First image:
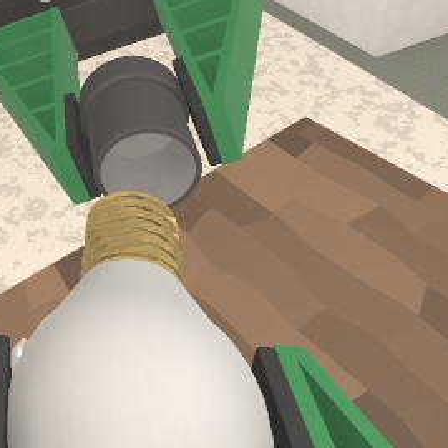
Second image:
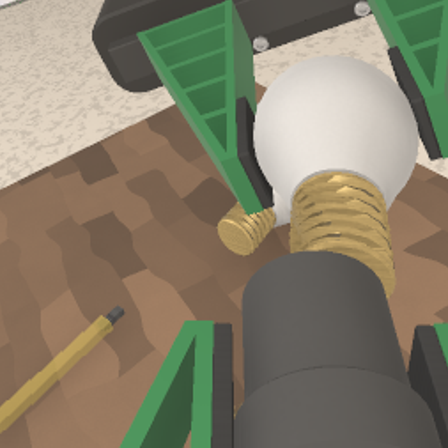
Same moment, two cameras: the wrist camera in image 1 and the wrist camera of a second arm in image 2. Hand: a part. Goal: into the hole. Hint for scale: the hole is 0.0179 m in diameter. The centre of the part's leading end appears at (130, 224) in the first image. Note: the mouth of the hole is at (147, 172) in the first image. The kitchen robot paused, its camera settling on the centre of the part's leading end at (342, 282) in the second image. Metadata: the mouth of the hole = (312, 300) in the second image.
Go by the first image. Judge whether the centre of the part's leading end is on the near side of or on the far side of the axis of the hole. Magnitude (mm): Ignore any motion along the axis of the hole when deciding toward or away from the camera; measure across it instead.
Far side, 5.3 mm
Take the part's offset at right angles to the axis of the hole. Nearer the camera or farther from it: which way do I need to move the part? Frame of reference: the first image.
Nearer the camera.
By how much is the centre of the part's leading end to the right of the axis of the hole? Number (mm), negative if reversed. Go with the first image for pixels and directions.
-5.0
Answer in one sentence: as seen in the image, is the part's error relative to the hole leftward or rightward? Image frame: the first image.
Its error is leftward.
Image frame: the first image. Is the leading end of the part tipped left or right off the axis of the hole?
Right
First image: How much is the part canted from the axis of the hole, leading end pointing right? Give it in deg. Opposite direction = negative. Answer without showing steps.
7
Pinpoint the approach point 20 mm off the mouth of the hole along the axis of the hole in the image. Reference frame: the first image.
(166, 248)
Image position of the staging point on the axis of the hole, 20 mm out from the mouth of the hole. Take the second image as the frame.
(298, 204)
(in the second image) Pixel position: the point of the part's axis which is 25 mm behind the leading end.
(336, 175)
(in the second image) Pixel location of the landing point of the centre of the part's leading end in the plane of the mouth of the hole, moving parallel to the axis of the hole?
(350, 322)
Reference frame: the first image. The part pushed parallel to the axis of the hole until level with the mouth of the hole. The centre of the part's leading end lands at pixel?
(126, 198)
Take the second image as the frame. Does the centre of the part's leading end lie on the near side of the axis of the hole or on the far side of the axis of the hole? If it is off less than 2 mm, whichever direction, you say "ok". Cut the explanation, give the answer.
Far side
